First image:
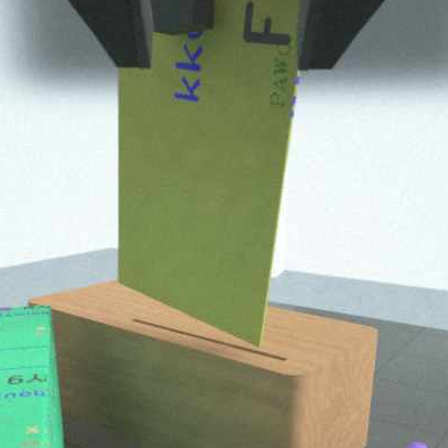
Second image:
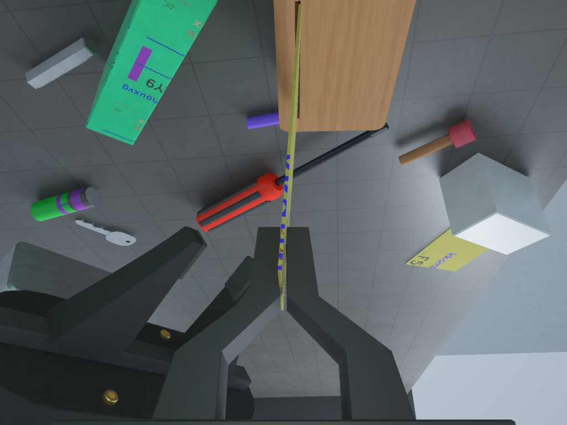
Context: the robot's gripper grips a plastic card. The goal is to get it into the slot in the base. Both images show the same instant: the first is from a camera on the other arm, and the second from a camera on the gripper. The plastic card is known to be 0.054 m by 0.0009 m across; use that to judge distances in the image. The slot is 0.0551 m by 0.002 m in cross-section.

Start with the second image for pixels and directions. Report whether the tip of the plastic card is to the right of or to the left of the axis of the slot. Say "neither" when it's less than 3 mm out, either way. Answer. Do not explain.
neither
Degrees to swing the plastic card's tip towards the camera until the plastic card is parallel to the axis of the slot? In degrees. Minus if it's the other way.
-9
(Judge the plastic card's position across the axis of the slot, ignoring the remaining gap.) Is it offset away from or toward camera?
Toward
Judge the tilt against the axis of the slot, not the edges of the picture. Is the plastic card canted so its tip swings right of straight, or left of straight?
Right
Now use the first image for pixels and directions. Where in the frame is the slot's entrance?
(200, 337)
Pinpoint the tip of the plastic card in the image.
(183, 312)
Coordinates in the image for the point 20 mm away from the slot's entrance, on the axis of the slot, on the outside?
(200, 265)
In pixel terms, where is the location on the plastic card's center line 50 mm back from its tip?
(194, 121)
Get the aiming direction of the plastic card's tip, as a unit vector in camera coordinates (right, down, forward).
[-0.08, 0.88, 0.47]
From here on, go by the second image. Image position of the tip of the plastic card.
(298, 64)
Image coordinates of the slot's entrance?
(297, 67)
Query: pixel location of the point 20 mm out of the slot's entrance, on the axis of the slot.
(298, 104)
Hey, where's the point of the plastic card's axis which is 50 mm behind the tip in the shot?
(289, 185)
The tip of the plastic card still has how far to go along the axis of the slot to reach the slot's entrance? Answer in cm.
0.61 cm
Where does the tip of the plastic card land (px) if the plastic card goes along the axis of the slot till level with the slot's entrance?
(297, 53)
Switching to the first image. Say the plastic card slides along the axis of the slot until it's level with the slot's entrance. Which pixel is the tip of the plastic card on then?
(183, 332)
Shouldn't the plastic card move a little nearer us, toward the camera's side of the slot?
Yes
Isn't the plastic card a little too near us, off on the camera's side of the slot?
No
